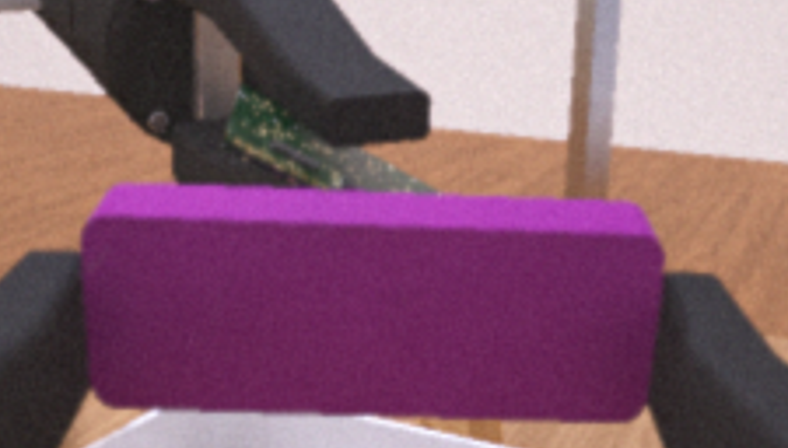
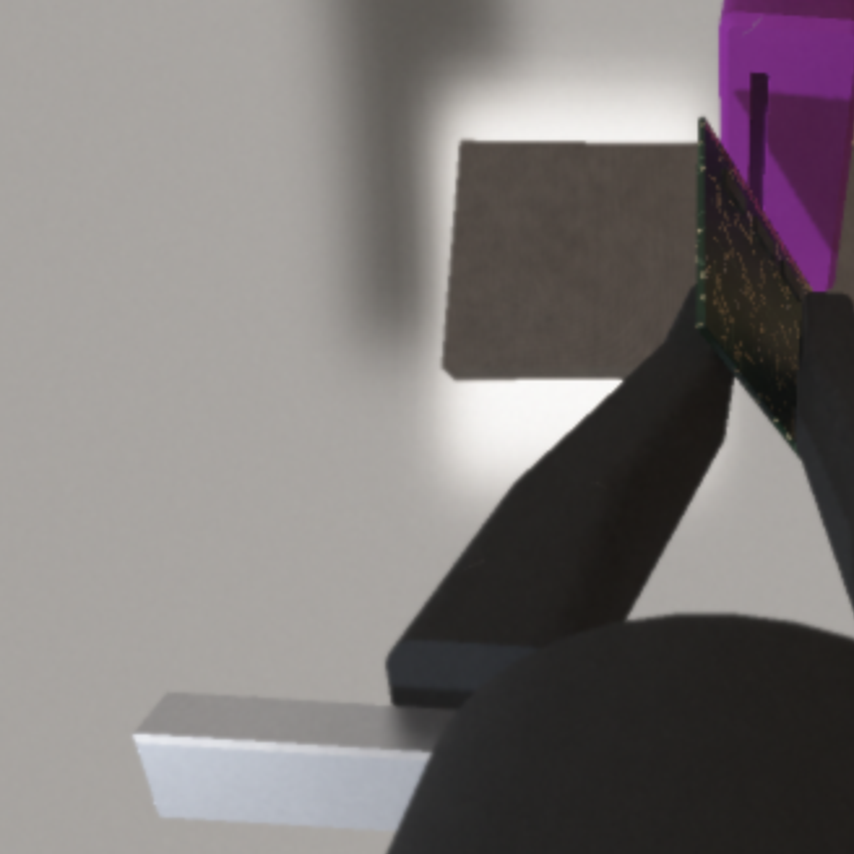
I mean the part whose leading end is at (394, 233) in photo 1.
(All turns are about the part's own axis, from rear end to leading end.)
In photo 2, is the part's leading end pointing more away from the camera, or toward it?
away
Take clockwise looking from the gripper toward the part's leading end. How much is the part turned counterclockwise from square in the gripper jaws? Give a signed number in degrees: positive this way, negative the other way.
28.0
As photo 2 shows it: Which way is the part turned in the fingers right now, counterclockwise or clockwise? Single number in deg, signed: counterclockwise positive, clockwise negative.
28.0
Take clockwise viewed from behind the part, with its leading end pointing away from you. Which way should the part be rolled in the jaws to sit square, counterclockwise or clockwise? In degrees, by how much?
clockwise, 28.0°
